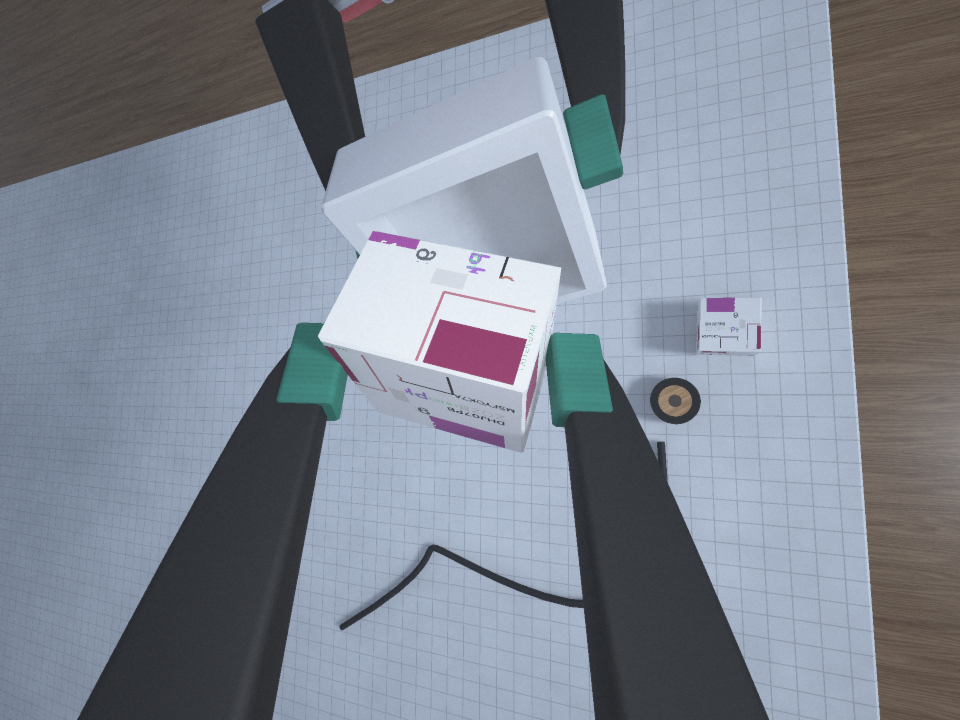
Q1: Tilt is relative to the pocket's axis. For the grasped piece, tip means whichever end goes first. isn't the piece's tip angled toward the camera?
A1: yes

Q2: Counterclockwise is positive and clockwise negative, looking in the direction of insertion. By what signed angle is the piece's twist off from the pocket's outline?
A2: -20.3°

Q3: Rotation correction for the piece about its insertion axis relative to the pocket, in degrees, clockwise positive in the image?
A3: -20.3

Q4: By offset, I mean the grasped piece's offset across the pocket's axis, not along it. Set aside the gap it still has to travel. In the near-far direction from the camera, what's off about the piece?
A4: It's too near the camera.

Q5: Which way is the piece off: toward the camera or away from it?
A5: Toward the camera, 4.2 mm.

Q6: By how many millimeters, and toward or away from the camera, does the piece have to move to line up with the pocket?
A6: 4.2 mm away from the camera.

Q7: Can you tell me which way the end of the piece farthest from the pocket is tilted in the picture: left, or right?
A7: Left

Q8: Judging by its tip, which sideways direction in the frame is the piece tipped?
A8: Right

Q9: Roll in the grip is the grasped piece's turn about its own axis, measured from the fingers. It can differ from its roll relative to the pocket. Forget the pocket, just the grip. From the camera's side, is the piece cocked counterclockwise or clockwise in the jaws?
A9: counterclockwise

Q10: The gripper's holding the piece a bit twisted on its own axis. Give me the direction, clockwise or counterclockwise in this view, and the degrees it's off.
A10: Counterclockwise, 8.9°

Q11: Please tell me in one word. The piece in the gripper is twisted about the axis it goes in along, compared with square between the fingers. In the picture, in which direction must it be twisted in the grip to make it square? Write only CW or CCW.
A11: CW

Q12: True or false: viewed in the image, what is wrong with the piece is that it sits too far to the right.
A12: False

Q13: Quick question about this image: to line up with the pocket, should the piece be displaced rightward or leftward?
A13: It should be displaced rightward.
